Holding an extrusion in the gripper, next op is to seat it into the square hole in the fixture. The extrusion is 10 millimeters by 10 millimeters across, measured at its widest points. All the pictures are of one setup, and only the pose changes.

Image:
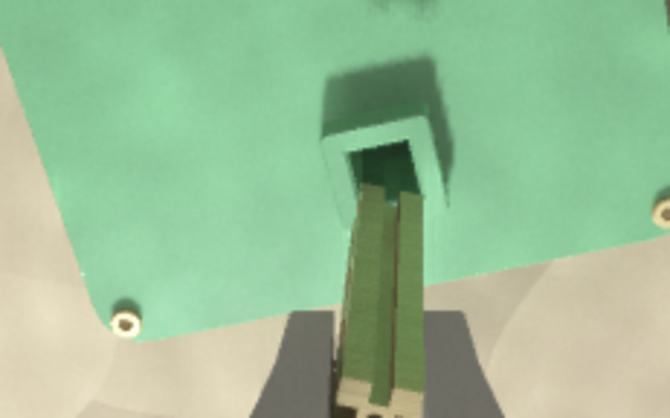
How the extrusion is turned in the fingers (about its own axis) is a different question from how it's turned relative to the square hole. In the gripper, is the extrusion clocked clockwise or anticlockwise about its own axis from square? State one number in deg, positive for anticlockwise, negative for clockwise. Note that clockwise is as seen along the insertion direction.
-12
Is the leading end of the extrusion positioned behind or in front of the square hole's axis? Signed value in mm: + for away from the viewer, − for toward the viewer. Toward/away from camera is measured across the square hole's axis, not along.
0.3
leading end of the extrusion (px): [386, 217]
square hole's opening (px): [384, 174]
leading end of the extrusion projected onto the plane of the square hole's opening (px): [385, 176]

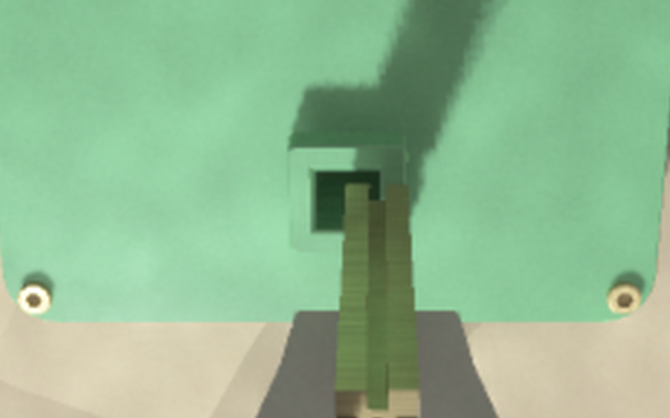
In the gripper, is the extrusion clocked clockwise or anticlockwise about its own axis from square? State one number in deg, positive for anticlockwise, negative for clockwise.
0
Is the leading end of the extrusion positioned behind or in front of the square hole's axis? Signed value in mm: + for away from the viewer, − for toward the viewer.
0.8
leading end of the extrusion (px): [377, 211]
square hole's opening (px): [347, 201]
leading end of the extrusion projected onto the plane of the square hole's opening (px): [377, 206]

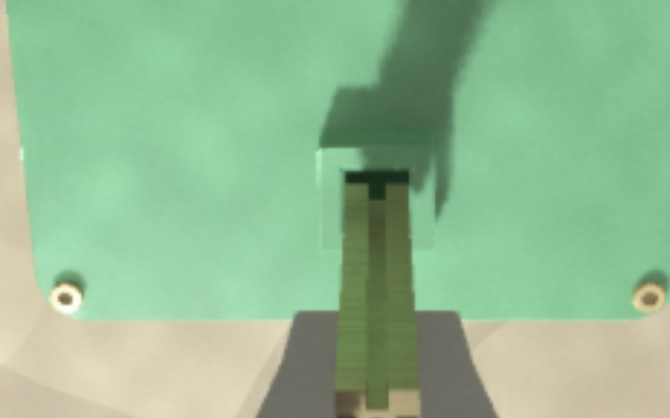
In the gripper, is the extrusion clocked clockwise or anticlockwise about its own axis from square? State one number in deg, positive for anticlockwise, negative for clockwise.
0
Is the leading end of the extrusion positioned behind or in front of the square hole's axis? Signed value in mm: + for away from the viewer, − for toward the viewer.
0.0
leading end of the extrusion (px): [377, 211]
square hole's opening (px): [377, 200]
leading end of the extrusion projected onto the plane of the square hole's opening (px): [377, 200]

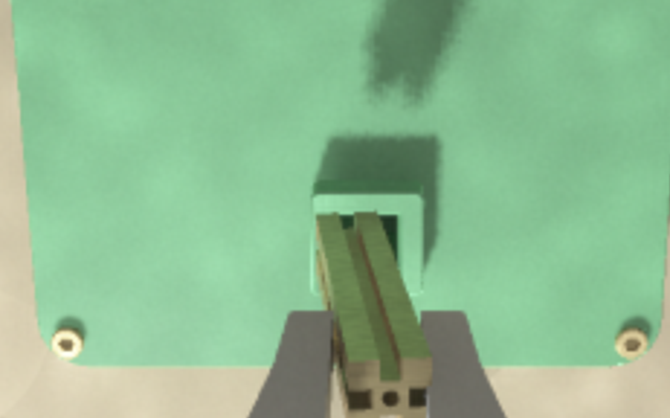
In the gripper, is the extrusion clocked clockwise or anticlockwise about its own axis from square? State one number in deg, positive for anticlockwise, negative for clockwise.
0
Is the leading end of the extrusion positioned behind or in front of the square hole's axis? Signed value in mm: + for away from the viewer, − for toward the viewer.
-4.9
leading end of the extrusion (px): [346, 241]
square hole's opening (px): [367, 245]
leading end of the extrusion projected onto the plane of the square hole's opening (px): [347, 218]

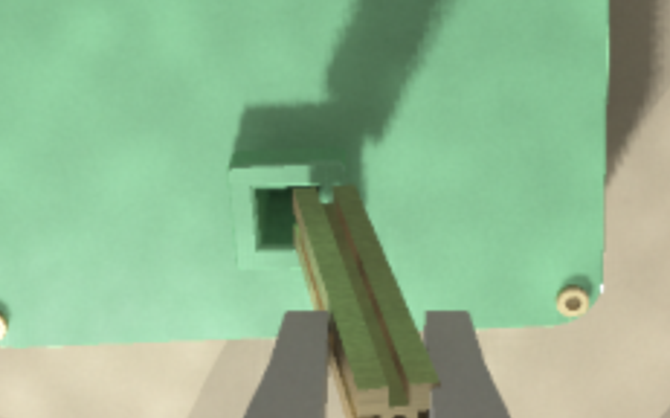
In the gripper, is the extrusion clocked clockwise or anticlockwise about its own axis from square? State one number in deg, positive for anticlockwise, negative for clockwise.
0
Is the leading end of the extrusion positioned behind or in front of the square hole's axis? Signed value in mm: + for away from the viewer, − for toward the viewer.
-3.1
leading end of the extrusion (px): [324, 215]
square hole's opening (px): [289, 217]
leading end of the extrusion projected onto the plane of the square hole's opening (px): [325, 204]

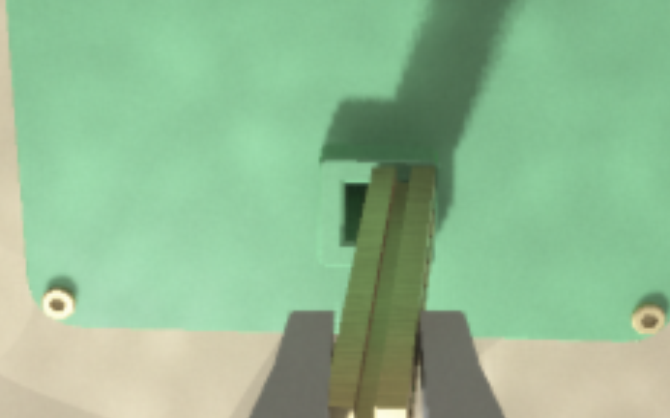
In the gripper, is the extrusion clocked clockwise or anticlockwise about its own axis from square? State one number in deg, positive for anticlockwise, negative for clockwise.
2
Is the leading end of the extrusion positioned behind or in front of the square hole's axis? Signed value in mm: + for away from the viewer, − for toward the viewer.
-4.2
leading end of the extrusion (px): [404, 194]
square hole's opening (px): [377, 214]
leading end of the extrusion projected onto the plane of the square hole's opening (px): [404, 190]

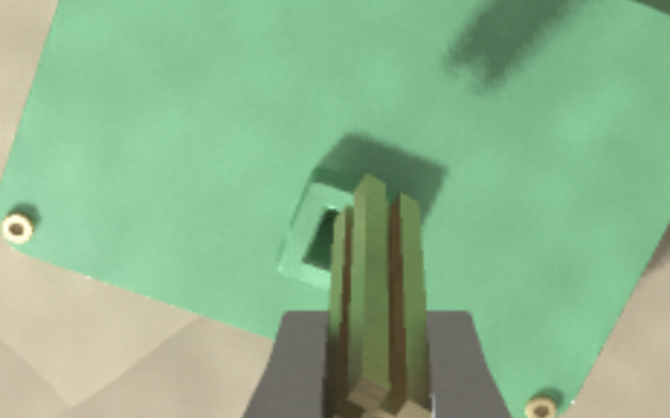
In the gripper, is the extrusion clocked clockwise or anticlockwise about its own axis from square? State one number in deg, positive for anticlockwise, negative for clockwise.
-32
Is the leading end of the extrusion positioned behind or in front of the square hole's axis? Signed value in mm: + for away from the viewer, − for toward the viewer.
-12.0
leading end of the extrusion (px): [376, 211]
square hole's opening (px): [345, 244]
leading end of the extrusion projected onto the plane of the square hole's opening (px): [376, 182]

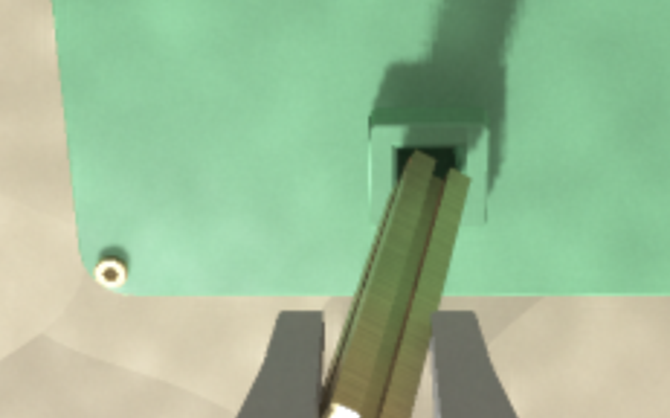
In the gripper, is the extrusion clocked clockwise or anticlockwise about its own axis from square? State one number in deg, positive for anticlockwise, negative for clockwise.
-25
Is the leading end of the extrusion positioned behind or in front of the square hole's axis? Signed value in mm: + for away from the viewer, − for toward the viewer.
-0.1
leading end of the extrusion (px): [429, 186]
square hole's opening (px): [428, 178]
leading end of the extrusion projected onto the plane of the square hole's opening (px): [428, 177]
